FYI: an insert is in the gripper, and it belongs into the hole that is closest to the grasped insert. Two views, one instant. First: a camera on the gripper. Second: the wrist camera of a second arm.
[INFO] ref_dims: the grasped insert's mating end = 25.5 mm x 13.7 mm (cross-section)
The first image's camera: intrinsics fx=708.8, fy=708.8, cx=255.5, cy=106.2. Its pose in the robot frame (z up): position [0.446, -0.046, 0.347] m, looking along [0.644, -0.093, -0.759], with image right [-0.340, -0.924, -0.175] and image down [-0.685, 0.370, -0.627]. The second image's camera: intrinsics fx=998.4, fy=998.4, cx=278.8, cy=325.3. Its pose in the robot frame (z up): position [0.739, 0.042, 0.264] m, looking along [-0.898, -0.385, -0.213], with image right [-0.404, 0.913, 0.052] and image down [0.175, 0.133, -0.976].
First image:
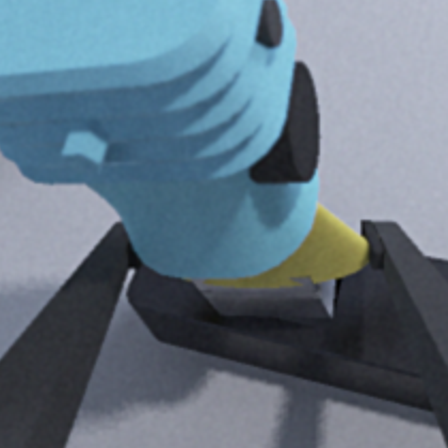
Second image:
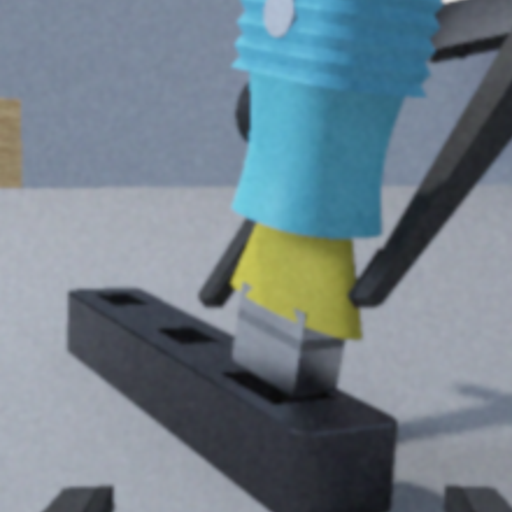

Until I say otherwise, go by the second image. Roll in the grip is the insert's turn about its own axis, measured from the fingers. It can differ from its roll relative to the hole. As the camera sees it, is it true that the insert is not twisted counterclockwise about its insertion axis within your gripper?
Yes
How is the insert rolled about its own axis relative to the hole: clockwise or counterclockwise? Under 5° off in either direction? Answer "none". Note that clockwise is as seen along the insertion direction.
Counterclockwise
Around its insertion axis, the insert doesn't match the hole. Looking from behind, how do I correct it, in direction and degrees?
Clockwise by 9°
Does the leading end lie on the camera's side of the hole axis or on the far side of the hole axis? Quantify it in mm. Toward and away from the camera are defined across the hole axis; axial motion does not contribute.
Far side, 2.8 mm
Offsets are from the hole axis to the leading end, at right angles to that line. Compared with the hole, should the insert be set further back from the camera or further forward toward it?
Further forward
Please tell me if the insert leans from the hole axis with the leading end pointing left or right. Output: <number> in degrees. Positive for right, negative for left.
-5
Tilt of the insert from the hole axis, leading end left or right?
Left
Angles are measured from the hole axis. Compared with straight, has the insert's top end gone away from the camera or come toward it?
Toward
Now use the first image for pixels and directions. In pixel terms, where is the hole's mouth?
(277, 280)
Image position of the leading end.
(280, 289)
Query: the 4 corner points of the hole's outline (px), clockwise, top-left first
(230, 236), (347, 259), (329, 330), (206, 301)
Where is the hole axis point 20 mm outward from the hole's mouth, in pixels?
(262, 238)
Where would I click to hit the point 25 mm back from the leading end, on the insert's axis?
(246, 236)
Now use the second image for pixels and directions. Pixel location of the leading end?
(283, 375)
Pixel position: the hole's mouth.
(276, 385)
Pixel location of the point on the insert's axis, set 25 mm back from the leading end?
(297, 278)
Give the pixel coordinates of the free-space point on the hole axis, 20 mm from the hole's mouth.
(281, 305)
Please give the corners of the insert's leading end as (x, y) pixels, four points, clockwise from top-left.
(234, 361), (275, 356), (334, 390), (291, 396)
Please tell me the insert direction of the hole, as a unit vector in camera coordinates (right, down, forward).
[-0.05, 0.98, 0.21]
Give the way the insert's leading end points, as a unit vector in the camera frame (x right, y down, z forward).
[-0.14, 0.95, 0.29]
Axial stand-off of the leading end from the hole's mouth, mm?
1.7 mm
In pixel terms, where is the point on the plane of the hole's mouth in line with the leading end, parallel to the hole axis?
(282, 382)
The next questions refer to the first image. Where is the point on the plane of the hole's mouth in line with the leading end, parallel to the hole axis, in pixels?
(281, 292)
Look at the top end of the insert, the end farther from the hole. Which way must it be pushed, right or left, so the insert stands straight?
Right
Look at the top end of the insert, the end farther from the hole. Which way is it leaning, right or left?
Left
